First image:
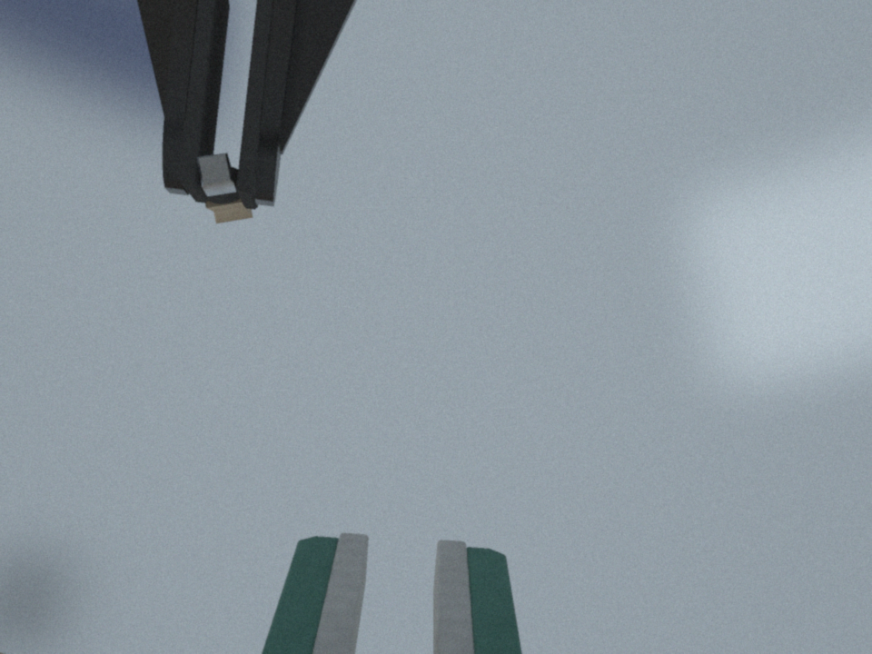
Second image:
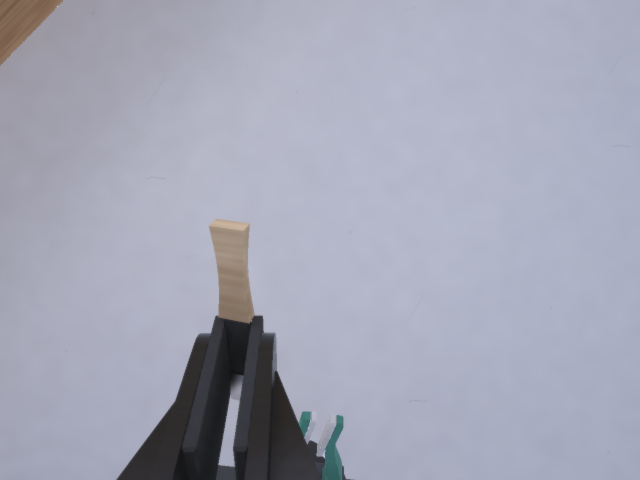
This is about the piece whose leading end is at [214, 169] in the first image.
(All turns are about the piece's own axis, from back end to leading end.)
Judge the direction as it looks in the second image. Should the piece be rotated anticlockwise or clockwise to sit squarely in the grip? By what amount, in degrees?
Anticlockwise, 17 degrees
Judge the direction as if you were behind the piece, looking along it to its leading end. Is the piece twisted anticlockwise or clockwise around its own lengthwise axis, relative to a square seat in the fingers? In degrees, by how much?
Clockwise, 17 degrees
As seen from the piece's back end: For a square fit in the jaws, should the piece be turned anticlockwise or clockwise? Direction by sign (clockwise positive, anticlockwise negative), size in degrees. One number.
-17
